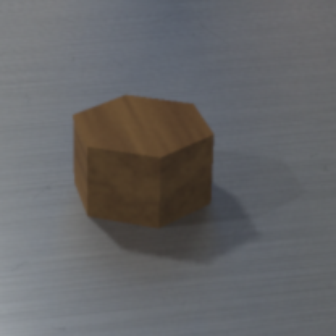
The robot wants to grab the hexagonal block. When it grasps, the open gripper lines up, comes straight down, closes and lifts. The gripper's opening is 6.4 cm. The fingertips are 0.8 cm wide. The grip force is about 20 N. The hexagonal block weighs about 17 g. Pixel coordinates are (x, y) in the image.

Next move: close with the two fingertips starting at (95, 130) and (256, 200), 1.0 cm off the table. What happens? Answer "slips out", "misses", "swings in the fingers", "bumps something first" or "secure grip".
secure grip
